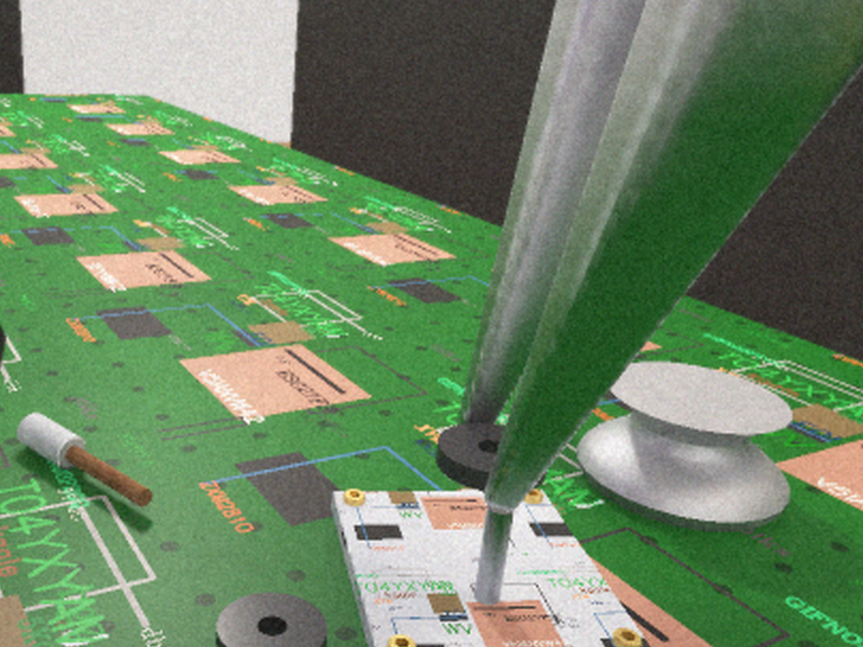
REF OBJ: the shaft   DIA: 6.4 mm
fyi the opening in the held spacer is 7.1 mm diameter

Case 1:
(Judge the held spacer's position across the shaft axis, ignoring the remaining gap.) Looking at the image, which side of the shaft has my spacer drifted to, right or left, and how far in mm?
Left, 3.7 mm
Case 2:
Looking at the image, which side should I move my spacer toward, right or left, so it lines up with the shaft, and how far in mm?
Right, 3.7 mm
